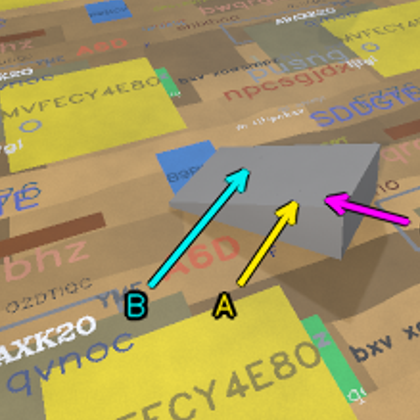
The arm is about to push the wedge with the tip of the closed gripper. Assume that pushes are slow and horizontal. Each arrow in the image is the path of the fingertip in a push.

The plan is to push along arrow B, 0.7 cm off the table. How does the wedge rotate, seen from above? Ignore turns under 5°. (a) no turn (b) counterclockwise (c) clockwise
c
